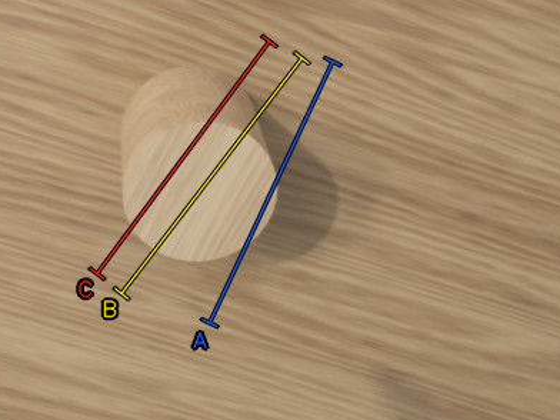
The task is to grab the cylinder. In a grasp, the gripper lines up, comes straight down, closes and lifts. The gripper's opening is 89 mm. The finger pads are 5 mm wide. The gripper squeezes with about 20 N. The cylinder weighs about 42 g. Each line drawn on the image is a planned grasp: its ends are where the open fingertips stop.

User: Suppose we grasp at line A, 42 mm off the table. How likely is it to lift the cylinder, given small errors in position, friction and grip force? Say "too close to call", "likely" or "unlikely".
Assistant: unlikely
